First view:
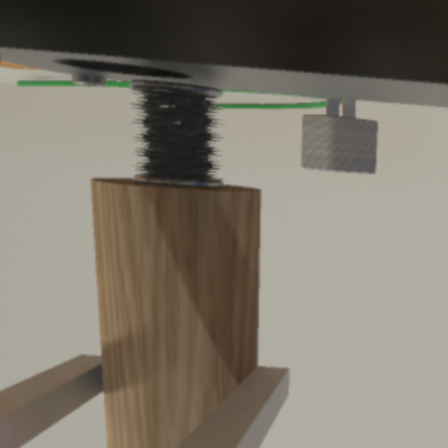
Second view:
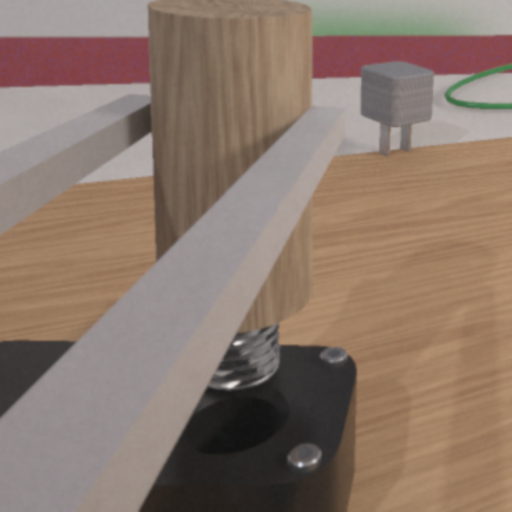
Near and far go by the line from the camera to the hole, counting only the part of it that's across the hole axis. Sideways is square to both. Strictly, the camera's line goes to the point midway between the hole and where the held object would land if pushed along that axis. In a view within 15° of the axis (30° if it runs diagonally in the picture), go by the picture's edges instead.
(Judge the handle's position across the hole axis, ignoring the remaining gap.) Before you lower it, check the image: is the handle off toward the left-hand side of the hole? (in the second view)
No

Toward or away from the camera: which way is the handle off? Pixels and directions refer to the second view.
Away from the camera
